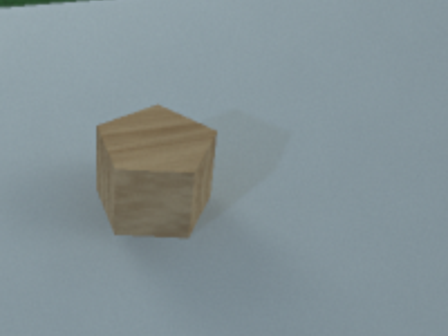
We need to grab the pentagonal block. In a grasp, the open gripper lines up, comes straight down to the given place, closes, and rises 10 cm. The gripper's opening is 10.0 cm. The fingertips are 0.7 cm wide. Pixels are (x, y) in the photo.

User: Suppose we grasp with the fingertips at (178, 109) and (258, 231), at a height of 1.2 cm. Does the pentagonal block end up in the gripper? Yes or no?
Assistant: No
